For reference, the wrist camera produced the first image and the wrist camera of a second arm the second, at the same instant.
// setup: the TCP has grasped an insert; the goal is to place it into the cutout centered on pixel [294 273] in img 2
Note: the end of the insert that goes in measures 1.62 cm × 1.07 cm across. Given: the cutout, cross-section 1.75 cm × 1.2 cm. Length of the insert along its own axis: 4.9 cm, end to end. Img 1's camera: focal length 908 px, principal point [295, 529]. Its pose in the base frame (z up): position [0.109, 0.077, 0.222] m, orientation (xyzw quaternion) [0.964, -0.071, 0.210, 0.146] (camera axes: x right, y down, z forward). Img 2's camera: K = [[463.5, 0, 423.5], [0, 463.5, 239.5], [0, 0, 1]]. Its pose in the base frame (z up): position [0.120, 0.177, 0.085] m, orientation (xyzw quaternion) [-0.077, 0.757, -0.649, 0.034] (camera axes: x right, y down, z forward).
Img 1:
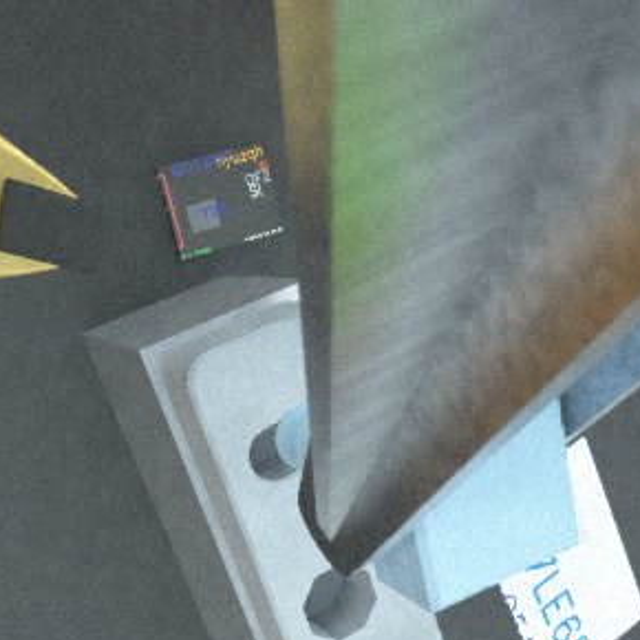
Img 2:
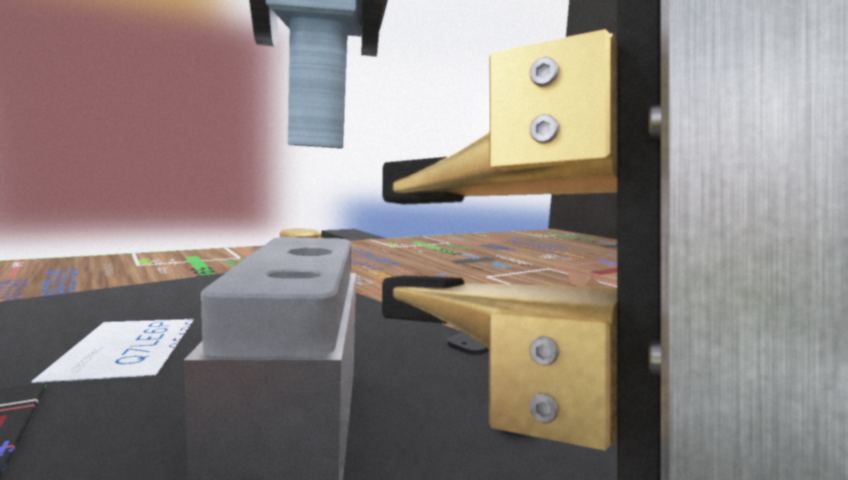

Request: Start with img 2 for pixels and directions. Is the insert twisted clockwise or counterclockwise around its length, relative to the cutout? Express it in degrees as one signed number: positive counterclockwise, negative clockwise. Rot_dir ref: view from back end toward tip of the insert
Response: -4

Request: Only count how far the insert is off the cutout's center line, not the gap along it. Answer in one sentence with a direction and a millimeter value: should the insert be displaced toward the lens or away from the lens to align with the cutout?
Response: It should be displaced 17 mm away from the lens.

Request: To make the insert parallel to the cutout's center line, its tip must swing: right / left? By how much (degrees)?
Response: right, 1°

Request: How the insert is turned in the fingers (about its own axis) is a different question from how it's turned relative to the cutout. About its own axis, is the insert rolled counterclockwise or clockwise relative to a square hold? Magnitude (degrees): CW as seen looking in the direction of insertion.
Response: clockwise, 7°

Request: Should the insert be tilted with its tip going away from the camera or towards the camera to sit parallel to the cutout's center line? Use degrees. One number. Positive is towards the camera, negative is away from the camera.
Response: 1
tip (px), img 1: [318, 430]
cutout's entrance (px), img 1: [287, 449]
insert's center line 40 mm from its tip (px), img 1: [453, 480]
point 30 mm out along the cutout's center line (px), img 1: [354, 477]
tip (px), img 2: [315, 147]
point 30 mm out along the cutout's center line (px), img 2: [294, 184]
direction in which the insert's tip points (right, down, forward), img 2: [-0.06, 0.98, 0.16]
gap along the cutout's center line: 42 mm
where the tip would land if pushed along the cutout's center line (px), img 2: [314, 286]
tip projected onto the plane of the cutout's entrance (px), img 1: [227, 398]
